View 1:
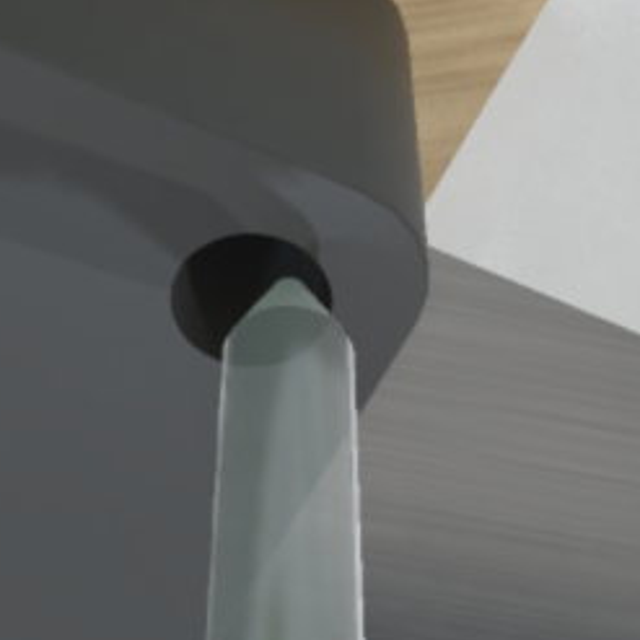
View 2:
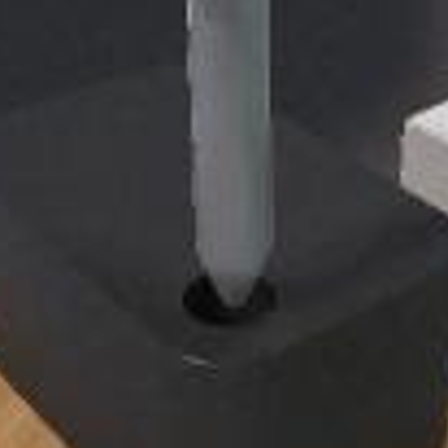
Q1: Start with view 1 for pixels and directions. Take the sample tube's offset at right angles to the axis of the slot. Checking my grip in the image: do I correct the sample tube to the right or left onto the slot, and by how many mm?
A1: Left, 2.7 mm
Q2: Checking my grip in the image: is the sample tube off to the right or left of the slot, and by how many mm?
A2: Right, 2.7 mm
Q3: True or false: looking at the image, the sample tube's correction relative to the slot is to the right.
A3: False
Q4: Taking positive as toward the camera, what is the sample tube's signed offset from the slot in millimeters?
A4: +2.3 mm
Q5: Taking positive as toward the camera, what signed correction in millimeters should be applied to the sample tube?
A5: -2.3 mm
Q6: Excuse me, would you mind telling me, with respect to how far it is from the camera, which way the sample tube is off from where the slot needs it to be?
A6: Too near the camera
